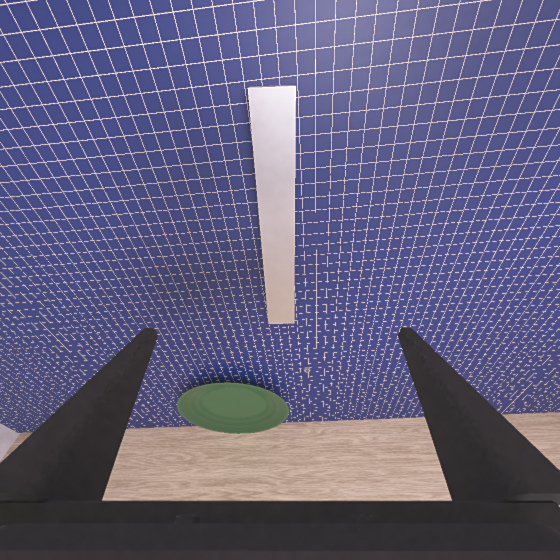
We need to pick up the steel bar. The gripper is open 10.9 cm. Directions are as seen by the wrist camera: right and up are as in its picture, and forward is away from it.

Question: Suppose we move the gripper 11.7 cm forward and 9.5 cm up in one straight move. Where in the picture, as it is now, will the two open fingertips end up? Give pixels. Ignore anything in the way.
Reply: (218, 201) and (339, 200)

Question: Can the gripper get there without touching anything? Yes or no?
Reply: Yes

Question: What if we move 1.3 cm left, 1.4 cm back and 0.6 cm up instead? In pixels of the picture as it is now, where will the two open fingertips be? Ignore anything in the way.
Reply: (104, 324) and (382, 324)

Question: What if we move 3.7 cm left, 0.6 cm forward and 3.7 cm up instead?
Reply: (84, 250) and (315, 250)
